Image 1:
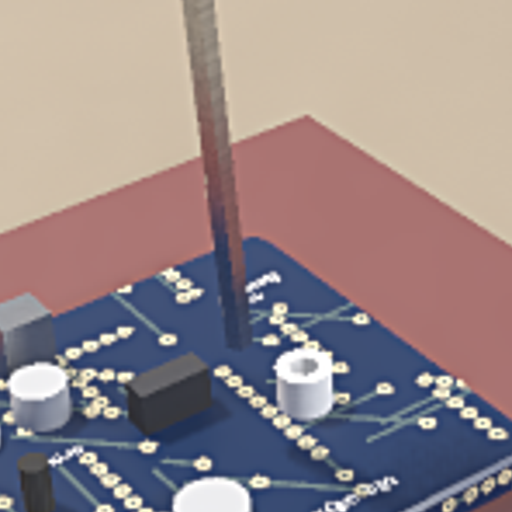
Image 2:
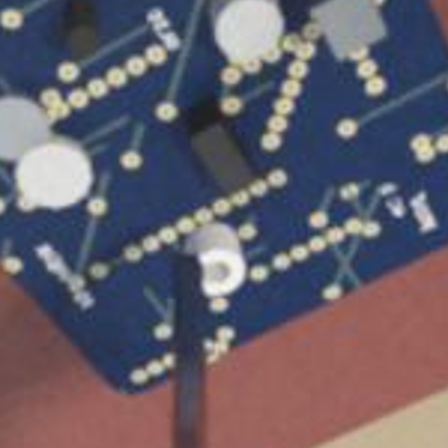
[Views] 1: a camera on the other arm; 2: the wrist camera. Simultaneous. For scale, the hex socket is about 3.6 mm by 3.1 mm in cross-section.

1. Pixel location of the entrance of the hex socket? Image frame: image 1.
(303, 366)

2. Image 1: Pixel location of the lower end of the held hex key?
(239, 342)

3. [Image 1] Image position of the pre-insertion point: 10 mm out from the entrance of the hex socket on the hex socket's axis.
(300, 288)

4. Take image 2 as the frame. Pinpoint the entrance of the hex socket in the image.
(217, 272)

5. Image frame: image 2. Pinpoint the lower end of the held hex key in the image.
(189, 264)

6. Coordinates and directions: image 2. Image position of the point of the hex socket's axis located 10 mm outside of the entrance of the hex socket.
(228, 333)

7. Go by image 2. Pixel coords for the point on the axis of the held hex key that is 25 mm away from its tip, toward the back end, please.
(189, 430)

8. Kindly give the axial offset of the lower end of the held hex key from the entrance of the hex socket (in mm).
6.7 mm

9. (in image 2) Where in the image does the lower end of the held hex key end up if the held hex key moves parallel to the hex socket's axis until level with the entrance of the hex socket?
(182, 223)

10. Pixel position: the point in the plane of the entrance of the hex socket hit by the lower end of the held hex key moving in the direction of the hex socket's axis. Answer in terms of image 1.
(243, 394)

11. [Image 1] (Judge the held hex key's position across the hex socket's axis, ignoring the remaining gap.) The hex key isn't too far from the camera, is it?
No, it isn't.

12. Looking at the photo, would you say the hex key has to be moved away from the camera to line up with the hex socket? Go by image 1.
Yes

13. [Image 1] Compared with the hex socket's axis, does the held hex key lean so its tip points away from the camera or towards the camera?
away

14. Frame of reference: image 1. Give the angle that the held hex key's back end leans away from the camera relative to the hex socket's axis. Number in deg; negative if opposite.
-6

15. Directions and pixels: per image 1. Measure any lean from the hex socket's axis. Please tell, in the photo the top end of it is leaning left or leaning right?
left
